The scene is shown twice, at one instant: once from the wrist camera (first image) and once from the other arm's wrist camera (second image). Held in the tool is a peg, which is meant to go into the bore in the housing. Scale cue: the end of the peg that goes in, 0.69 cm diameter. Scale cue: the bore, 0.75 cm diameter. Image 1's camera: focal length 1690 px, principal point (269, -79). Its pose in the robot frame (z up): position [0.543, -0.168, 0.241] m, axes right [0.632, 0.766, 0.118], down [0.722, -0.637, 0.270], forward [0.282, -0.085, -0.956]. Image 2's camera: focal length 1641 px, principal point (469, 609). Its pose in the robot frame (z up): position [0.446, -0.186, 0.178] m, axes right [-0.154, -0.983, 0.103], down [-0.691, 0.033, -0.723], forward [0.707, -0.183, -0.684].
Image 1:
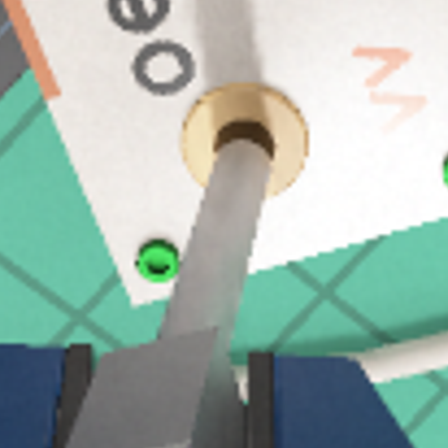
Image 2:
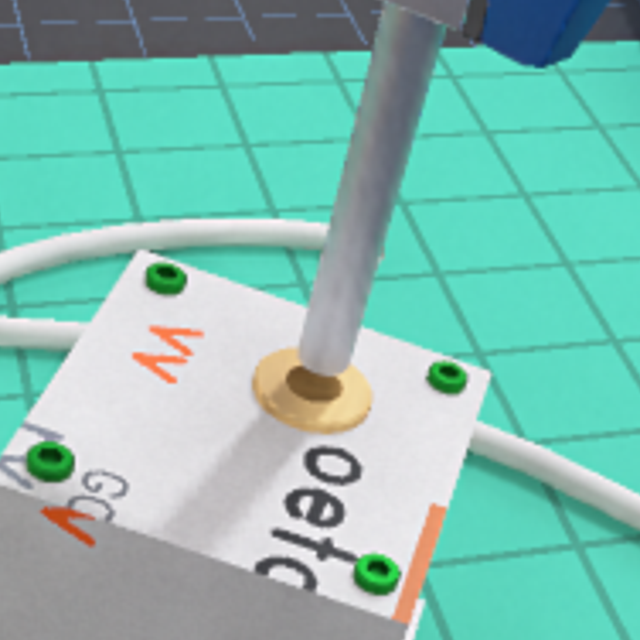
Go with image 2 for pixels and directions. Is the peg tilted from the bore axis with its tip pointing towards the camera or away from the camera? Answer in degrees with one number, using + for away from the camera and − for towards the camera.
+6

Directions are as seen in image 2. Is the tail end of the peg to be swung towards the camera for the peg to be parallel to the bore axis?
No
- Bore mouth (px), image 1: (244, 146)
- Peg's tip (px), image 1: (242, 167)
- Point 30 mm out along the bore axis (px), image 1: (229, 275)
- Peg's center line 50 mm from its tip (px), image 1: (183, 375)
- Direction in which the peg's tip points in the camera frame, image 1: [0.09, -0.24, 0.97]
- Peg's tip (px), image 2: (324, 356)
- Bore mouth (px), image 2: (314, 383)
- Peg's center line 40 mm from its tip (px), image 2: (394, 92)
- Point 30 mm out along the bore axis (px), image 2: (365, 184)
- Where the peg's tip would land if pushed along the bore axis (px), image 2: (317, 381)
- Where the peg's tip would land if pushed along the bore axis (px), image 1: (244, 151)

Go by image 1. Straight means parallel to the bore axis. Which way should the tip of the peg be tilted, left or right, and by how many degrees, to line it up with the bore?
Left, 4 degrees

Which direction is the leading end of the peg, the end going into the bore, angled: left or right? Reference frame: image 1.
right
